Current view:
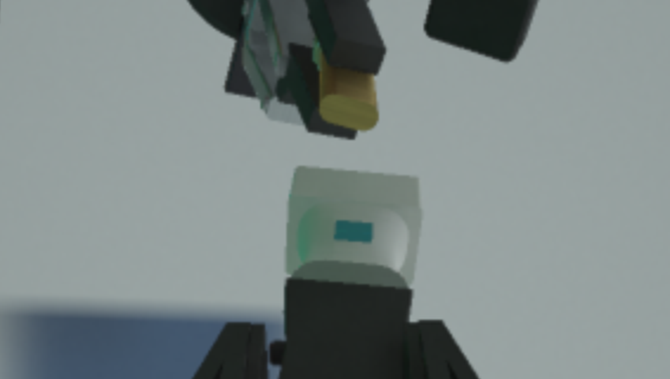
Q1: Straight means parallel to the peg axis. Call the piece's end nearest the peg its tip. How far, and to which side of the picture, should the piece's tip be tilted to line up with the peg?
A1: 3.2° to the left

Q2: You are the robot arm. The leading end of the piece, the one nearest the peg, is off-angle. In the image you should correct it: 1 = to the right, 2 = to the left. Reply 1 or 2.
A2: 2

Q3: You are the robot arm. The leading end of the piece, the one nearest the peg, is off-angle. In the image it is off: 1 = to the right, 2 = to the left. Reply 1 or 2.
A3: 1

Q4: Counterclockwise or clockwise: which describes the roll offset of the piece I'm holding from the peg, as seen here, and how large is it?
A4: Counterclockwise, 12.0°.

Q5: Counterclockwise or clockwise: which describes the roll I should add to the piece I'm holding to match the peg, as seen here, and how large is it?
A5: Clockwise, 12.0°.
